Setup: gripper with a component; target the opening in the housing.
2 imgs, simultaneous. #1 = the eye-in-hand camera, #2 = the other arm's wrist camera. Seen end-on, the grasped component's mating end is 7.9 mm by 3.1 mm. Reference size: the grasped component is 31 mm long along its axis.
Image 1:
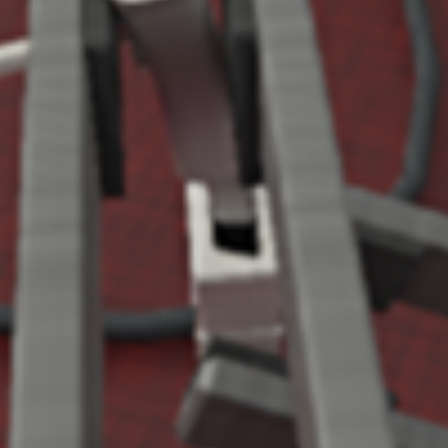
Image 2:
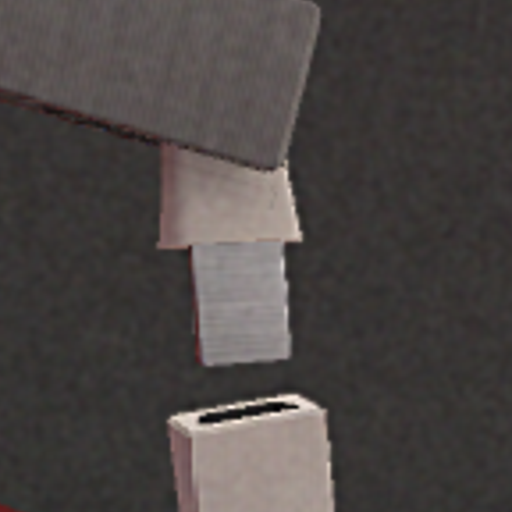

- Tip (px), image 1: (228, 184)
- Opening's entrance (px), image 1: (233, 209)
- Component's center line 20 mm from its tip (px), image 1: (178, 30)
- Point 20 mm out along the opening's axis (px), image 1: (230, 77)
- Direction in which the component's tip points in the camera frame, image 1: [0.17, 0.62, 0.76]
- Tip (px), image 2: (239, 362)
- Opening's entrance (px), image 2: (245, 412)
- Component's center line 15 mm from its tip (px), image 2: (224, 170)
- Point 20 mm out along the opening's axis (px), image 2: (215, 157)
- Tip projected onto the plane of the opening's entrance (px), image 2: (245, 410)
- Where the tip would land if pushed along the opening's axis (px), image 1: (229, 208)
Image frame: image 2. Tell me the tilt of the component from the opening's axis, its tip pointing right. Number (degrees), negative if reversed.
-2
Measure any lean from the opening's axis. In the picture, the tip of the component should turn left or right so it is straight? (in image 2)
right
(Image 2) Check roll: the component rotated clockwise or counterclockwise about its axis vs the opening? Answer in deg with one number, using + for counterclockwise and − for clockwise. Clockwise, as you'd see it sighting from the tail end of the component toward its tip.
7
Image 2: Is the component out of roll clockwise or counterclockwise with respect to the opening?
Counterclockwise
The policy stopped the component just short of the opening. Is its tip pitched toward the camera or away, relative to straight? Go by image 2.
Its tip is pitched toward the camera.
